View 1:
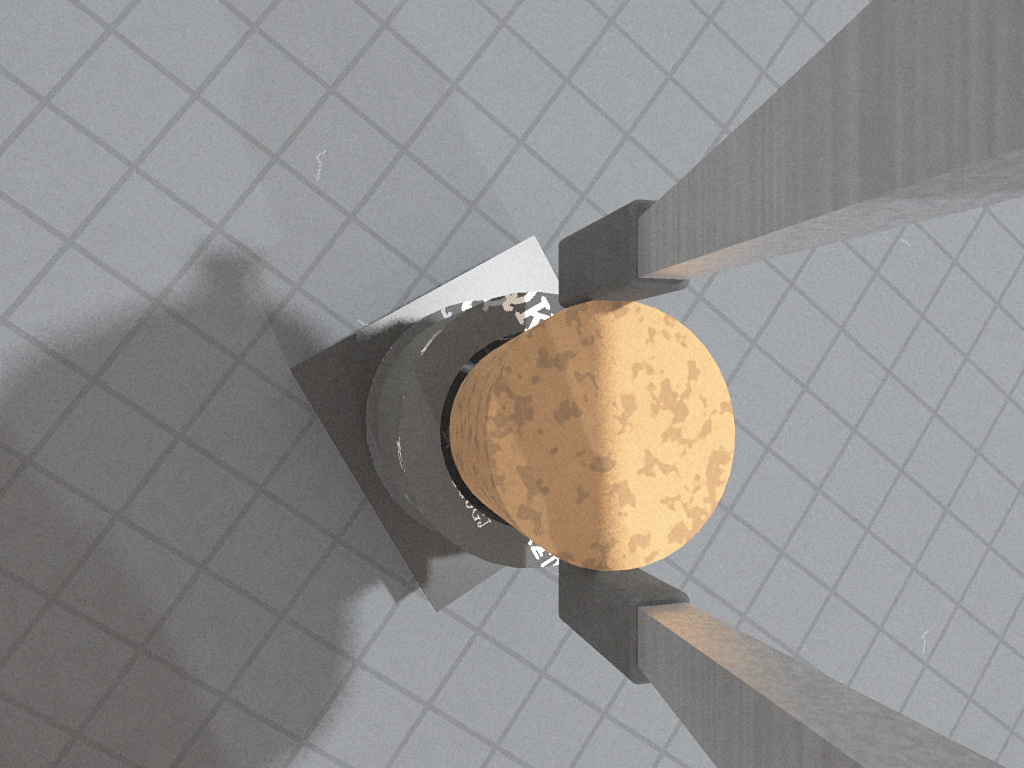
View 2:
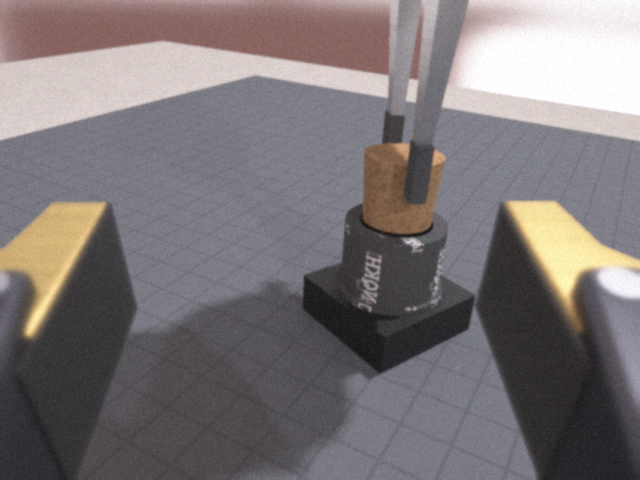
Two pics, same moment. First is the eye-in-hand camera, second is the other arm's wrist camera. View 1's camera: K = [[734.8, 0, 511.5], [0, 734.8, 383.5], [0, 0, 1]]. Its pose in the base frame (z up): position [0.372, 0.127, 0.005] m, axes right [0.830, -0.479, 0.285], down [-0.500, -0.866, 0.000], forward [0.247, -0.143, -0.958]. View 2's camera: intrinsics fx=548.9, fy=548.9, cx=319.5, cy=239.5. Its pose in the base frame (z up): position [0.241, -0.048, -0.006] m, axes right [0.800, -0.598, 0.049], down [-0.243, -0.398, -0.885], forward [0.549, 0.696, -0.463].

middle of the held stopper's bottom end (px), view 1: [539, 429]
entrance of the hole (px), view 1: [537, 429]
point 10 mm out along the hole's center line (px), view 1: [559, 433]
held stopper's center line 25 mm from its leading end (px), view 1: [603, 433]
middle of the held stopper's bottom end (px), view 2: [396, 219]
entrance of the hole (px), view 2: [396, 221]
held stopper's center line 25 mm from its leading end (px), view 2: [403, 164]
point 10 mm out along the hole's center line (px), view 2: [399, 199]
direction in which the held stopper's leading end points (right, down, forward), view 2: [-0.05, 0.90, 0.43]
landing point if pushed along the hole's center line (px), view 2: [396, 221]
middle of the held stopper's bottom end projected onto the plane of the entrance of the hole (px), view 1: [537, 429]

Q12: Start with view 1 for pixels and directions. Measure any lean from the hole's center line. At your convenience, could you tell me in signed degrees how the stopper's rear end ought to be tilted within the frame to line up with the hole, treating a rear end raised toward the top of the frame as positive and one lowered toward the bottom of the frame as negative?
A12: -2°

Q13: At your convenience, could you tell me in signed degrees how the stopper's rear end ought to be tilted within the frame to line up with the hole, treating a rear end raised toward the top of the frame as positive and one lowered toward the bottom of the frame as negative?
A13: -2°
